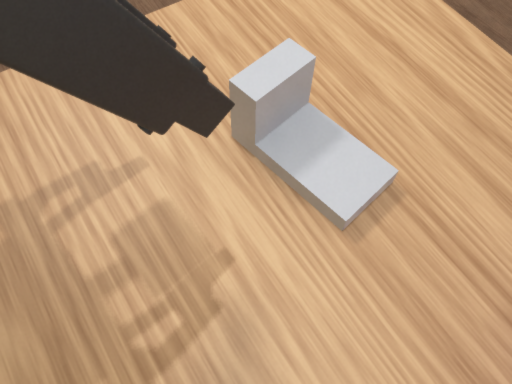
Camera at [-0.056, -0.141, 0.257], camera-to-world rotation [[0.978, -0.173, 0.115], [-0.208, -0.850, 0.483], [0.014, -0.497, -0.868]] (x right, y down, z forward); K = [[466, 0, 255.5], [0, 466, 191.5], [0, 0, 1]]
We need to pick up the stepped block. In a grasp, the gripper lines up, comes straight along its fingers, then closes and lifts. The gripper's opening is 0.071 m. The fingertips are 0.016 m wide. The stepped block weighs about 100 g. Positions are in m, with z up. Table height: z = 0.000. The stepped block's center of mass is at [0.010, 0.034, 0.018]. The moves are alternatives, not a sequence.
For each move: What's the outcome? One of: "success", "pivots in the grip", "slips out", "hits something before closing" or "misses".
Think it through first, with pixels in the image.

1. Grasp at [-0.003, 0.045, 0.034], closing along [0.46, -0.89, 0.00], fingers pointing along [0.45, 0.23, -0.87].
Open fingertips: [236, 68] and [310, 138]
Their height above the table: 0.034 m
Way in: clear.
The fingers overlap it by 0.028 m from their tips.
Width at the pads: 0.024 m
Once gripped, the pads press on it head-on.
Weight: about 100 g
Center of mass: [295, 127]
The pads can hold that.
Answer: success

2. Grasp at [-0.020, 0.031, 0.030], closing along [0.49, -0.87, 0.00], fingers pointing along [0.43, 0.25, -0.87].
Open fingertips: [213, 93] and [290, 164]
Their height above the table: 0.030 m
Way in: clear.
The fingers overlap it by 0.012 m from their tips.
Width at the pads: 0.022 m
Once gripped, the pads press on it head-on.
Weight: about 100 g
Center of mass: [295, 127]
The pads can hold that.
Answer: success

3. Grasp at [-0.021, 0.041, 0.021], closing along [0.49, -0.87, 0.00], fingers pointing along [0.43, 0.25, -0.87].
Open fingertips: [209, 91] and [282, 158]
Their height above the table: 0.021 m
Way in: clear.
The fingers overlap it by 0.019 m from their tips.
Width at the pads: 0.022 m
Once gripped, the pads press on it head-on.
Weight: about 100 g
Center of mass: [295, 127]
The pads can hold that.
Answer: success

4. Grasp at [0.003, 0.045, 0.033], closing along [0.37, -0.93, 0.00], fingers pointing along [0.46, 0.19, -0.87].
Open fingertips: [250, 66] and [316, 140]
Their height above the table: 0.033 m
Way in: clear.
The fingers overlap it by 0.029 m from their tips.
Width at the pads: 0.027 m
Once gripped, the pads press on it head-on.
Weight: about 100 g
Center of mass: [295, 127]
The pads can hold that.
Answer: success

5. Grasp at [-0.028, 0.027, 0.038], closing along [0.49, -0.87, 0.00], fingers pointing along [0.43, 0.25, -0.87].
Open fingertips: [201, 91] and [279, 163]
Their height above the table: 0.038 m
Way in: clear.
Between the pads: nothing. They close 0.003 m to the side of it.
Answer: misses

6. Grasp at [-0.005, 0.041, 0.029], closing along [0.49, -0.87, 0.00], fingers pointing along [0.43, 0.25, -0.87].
Open fingertips: [233, 80] and [310, 147]
Their height above the table: 0.029 m
Way in: clear.
The fingers overlap it by 0.030 m from their tips.
Width at the pads: 0.023 m
Once gripped, the pads press on it head-on.
Weight: about 100 g
Center of mass: [295, 127]
The pads can hold that.
Answer: success
